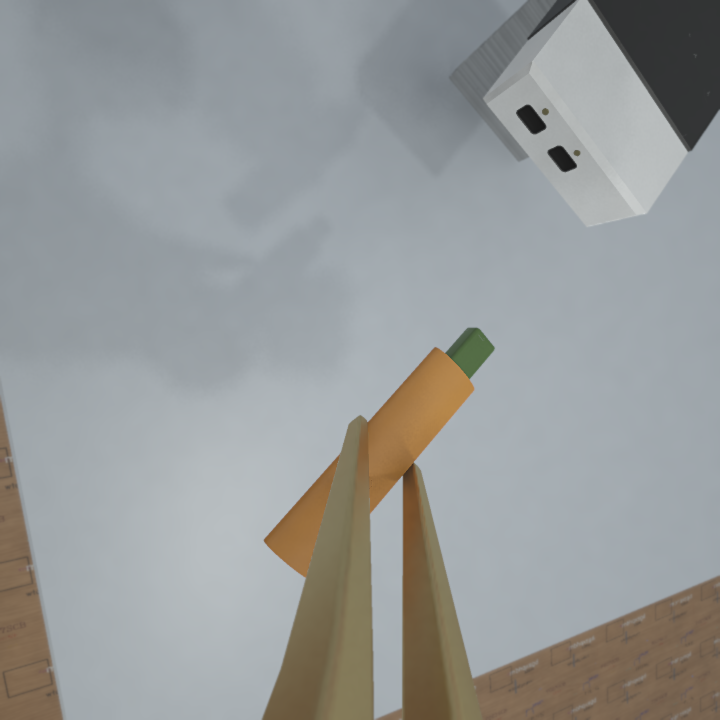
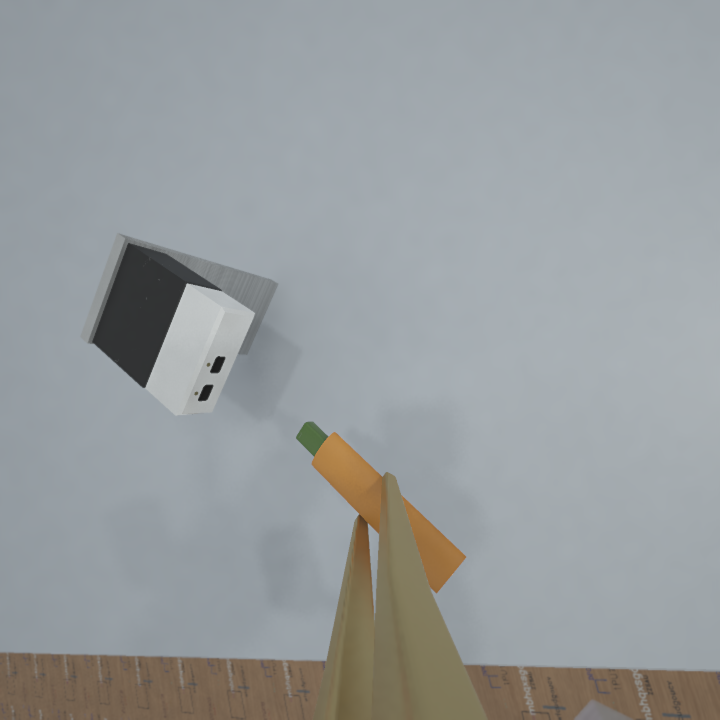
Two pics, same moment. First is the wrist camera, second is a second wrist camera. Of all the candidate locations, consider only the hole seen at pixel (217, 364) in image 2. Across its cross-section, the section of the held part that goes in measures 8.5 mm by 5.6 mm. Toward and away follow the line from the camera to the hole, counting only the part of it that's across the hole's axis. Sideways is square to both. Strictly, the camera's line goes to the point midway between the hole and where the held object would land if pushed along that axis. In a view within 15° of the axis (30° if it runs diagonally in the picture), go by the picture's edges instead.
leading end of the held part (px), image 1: (481, 338)
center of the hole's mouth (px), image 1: (562, 159)
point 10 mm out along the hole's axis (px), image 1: (544, 183)
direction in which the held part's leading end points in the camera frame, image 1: [0.67, -0.72, 0.19]
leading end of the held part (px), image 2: (304, 429)
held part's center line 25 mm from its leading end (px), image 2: (347, 472)
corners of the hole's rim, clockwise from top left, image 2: (216, 356), (225, 357), (218, 373), (209, 372)
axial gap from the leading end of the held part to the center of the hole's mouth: 64.7 mm
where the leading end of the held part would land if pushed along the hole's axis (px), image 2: (203, 352)
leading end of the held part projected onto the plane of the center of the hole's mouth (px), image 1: (606, 161)

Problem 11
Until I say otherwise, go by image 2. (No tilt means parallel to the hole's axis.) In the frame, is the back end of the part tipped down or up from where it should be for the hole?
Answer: down

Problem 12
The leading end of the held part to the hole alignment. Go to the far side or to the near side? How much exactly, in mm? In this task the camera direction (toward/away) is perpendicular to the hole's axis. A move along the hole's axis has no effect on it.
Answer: 13.5 mm to the far side

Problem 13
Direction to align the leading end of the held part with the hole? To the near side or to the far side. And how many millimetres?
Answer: 13.5 mm to the far side

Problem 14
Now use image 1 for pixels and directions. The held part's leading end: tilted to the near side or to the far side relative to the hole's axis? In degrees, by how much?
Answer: 4 degrees to the far side

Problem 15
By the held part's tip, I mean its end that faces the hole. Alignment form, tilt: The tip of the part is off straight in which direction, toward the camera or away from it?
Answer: The tip is off straight by 4° away from the camera.
